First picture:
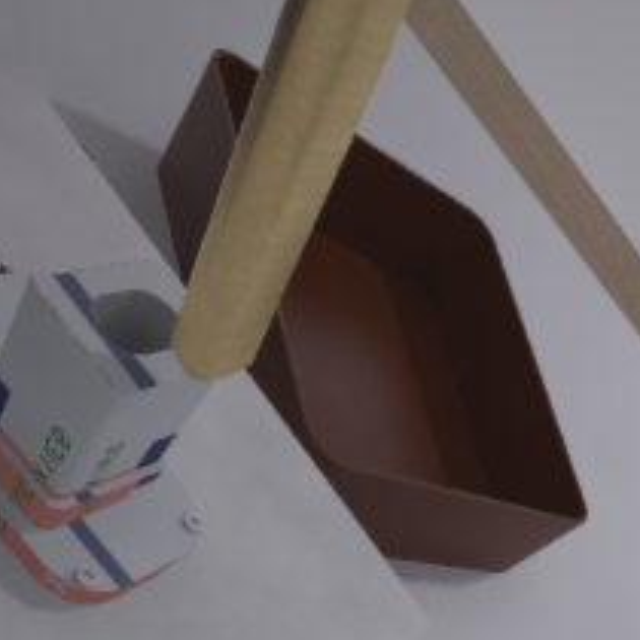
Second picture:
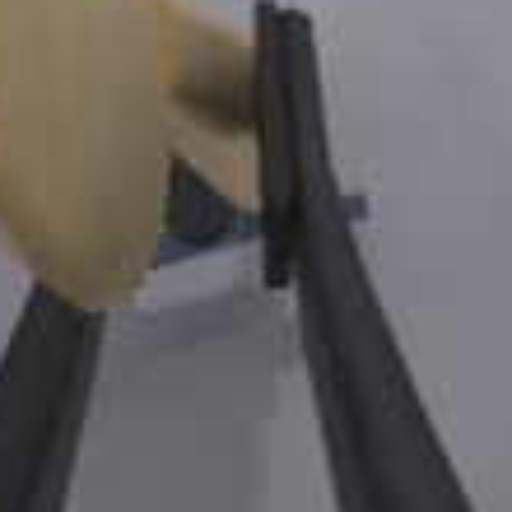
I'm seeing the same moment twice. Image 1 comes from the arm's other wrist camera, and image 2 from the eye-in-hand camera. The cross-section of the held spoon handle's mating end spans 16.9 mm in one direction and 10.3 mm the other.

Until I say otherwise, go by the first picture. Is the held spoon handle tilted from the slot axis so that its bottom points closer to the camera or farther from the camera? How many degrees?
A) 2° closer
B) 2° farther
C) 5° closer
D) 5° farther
C
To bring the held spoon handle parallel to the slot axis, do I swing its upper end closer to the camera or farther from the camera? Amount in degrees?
closer, 5°
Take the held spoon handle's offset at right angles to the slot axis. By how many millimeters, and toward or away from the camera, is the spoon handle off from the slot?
8.2 mm toward the camera.
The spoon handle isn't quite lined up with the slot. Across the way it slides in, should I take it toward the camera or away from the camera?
away
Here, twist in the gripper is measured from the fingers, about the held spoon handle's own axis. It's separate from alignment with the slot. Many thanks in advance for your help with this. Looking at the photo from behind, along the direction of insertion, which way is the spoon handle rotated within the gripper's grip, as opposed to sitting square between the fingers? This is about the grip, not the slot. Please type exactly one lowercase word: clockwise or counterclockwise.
counterclockwise
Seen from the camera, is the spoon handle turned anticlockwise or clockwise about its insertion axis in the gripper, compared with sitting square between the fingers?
Anticlockwise
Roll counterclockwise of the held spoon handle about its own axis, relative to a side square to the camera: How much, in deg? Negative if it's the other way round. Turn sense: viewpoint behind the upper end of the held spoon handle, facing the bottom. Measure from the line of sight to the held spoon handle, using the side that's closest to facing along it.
-31
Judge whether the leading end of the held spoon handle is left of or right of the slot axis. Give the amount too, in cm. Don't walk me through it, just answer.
right, 1.28 cm
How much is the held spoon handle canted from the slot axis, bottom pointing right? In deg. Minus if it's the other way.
+10
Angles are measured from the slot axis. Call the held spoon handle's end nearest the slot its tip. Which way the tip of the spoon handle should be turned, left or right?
It should be turned to the left.
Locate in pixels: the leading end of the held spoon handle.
x=206, y=367
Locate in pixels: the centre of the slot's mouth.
x=140, y=321
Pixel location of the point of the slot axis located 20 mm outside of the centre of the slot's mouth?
x=187, y=239
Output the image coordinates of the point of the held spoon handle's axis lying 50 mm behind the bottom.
x=325, y=64
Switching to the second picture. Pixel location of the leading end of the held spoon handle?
x=297, y=149
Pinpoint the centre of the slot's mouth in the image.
x=193, y=171
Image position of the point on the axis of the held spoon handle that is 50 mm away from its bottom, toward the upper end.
x=252, y=120
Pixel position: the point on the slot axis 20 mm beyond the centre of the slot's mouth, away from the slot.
x=195, y=154
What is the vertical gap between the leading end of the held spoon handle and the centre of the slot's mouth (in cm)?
0.78 cm
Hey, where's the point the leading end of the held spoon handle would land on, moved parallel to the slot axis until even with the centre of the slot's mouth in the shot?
x=292, y=155
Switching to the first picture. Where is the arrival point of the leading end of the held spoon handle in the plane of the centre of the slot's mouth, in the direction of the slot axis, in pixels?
x=187, y=394
